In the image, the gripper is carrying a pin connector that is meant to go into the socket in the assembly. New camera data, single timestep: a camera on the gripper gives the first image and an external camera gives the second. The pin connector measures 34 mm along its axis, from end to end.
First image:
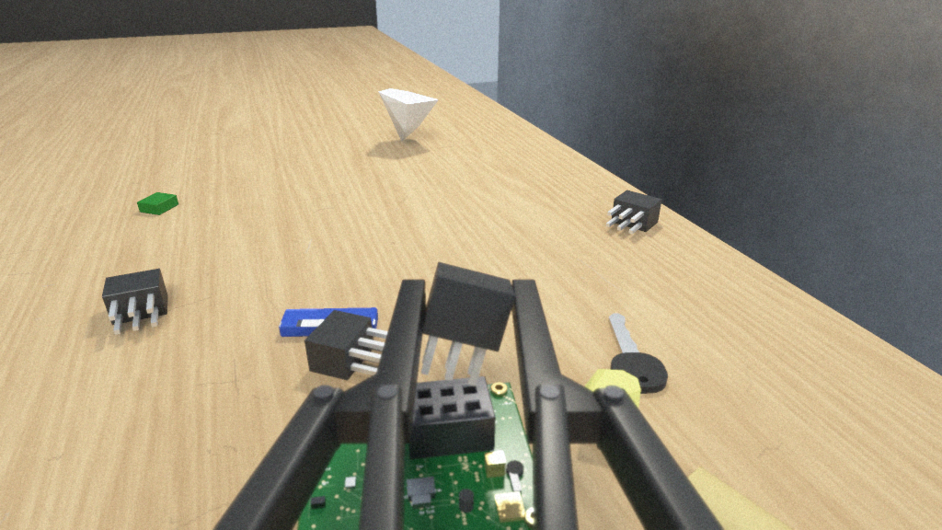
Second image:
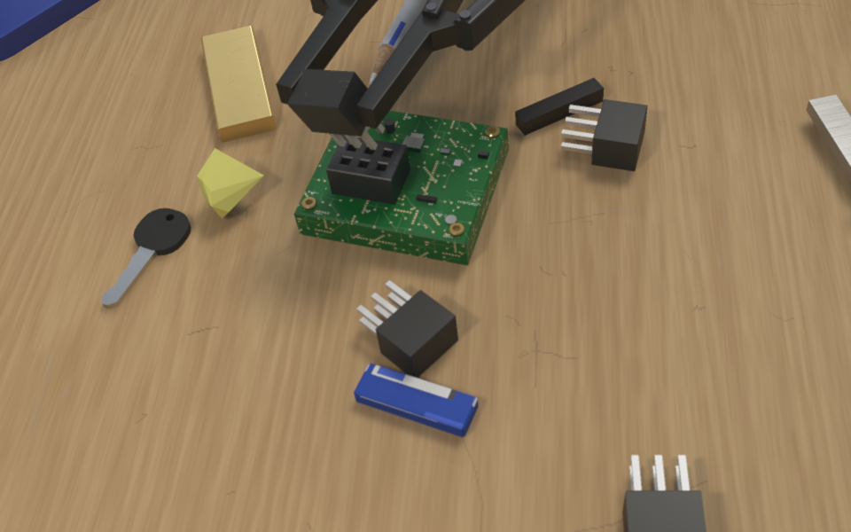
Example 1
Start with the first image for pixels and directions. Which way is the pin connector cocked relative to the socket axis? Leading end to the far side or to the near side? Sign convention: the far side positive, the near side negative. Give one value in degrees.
-15

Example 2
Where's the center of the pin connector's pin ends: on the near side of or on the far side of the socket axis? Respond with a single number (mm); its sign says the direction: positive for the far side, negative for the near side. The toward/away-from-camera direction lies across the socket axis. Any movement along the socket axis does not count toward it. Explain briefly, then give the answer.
The first image: leading end at (448, 372), socket at (448, 399)
The second image: leading end at (362, 137), socket at (366, 156)
Let g be the gap along the axis, d the offset away from the first image's camera, and s the offset to the right in the first image
s ≈ 0.2 mm
In the first image it looks 8.5 mm out along the axis: 0.74 g + 0.67 d = 8.5
In the second image it looks 8.0 mm out along the axis: 0.71 g - 0.59 d + 0.38 s = 8.0
Solving: g = 11.3 mm, d = 0.2 mm
So: 0.2

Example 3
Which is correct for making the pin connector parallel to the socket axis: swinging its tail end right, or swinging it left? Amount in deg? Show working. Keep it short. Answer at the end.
Leading end at (448, 372)
30 mm back along its center line: (472, 289)
If it were straight, that would be at (447, 297)
The difference has a component of 25.7 px right
At about 3.17 px/mm, that's 25.7 / 3.17 = 8.1 mm
Its tail end leans asin(8.1 / 30) = 16° that way, so its leading end points left
So: 16° left

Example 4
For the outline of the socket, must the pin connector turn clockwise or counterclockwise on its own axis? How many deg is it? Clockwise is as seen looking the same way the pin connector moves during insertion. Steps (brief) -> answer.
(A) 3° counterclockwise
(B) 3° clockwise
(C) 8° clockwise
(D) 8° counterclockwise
Across its leading end, its midline runs from (421, 366) to (475, 379)
Matched to the socket, that would run from (421, 368) to (474, 377)
So it's rolled about 8° clockwise
So: D

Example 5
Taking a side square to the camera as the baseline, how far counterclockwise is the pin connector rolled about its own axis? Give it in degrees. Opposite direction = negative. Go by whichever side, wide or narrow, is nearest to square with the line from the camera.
7

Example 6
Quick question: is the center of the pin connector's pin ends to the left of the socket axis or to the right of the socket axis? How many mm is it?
0.2 mm right

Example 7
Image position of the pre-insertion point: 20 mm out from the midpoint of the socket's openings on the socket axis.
(447, 352)

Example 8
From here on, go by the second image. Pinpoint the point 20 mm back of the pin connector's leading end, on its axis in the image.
(338, 109)

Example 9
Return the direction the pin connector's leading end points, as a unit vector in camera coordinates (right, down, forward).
[0.42, 0.45, 0.78]

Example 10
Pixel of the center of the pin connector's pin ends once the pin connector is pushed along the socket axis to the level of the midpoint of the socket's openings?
(365, 156)

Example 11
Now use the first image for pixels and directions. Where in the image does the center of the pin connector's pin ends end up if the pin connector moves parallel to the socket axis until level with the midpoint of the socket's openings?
(448, 398)
